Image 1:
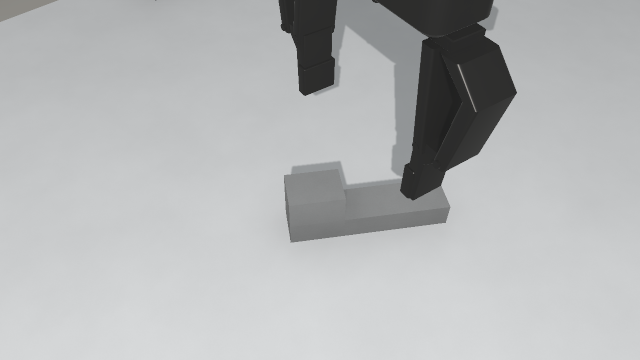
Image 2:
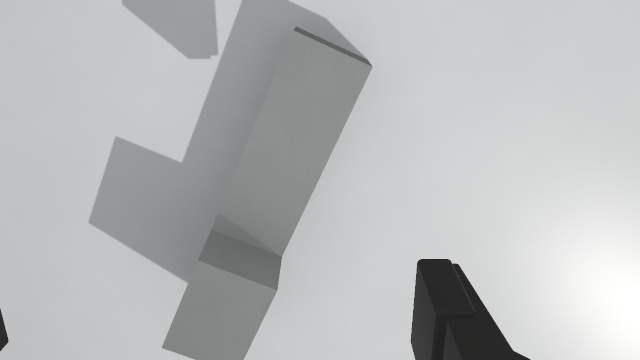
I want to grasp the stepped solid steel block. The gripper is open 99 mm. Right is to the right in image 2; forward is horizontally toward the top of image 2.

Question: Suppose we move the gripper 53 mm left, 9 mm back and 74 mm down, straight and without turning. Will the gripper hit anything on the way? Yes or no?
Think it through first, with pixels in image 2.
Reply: Path of the gripper's tip: (207, 301) to (108, 209)
Height above the table: 77 mm to 3 mm
After 71 mm, a finger hits the stepped solid steel block at (263, 285).
Answer: Yes
